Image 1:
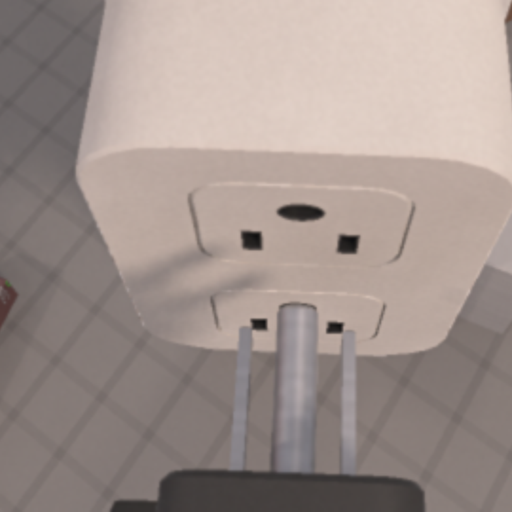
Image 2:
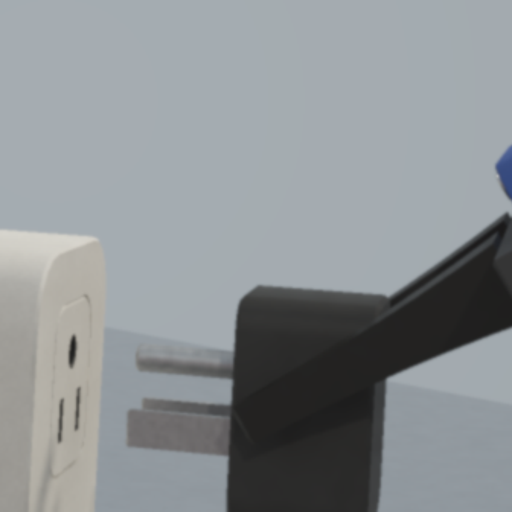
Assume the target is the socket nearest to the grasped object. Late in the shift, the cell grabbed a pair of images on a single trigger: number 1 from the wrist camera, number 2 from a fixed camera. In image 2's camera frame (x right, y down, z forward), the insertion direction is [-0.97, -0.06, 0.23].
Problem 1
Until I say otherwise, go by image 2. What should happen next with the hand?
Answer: It's lined up and straight, so guide it straight in.
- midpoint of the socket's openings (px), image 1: (300, 229)
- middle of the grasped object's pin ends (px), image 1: (297, 322)
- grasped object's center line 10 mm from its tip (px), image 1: (294, 413)
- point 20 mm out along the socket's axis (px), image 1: (293, 399)
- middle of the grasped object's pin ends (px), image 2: (136, 391)
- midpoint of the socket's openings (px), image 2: (70, 385)
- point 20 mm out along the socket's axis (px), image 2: (184, 395)
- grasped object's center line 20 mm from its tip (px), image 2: (251, 401)
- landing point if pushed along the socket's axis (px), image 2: (71, 385)
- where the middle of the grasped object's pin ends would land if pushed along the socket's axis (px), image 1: (301, 229)
